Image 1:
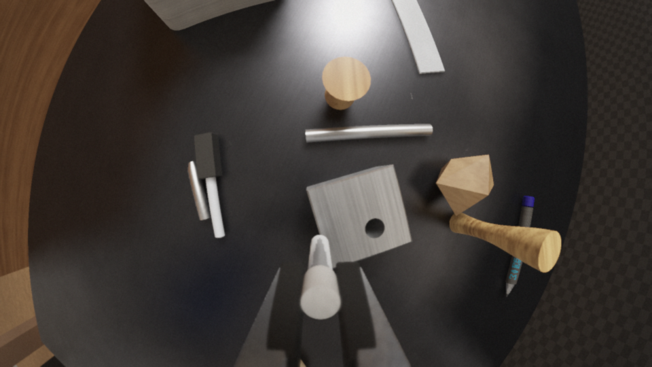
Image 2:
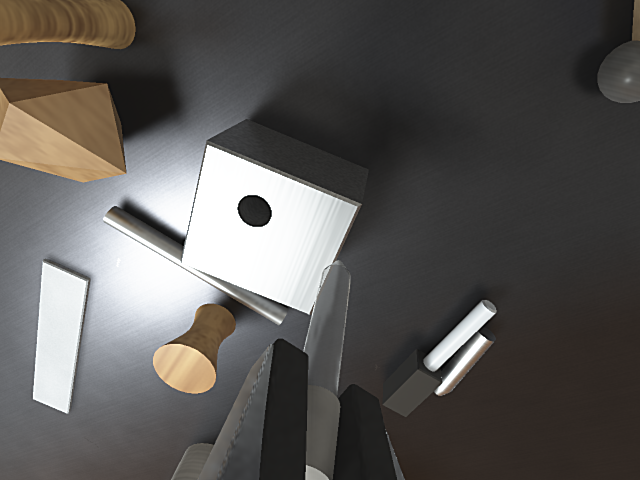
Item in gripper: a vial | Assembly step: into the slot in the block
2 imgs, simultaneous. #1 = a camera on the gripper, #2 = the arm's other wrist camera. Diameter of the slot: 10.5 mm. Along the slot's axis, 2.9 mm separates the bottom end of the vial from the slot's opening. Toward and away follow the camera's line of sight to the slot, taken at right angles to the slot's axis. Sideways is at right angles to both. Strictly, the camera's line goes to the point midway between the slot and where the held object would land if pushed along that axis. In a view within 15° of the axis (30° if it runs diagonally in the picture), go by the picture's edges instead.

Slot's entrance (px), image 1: (374, 228)
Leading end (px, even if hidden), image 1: (319, 239)
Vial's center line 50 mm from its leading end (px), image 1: (320, 282)
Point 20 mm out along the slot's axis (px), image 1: (386, 237)
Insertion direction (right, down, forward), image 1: [-0.07, -0.03, 1.00]
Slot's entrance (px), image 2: (254, 211)
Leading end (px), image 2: (338, 263)
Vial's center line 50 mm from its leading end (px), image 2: (312, 411)
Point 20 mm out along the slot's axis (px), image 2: (228, 243)
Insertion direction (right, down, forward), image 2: [0.16, -0.45, 0.88]
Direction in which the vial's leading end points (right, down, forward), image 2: [0.12, -0.47, 0.87]
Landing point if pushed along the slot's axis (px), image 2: (339, 258)
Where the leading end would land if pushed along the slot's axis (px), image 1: (319, 238)
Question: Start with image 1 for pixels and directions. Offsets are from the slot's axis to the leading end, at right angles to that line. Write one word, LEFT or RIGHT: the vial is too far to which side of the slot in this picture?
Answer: LEFT
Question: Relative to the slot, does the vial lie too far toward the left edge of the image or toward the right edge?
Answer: It lies too far toward the left edge.
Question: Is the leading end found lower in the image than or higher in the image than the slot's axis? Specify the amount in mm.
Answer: Lower, 4.2 mm
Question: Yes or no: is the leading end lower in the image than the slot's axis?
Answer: Yes
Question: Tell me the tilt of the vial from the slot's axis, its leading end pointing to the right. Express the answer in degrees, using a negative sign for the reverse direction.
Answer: 2
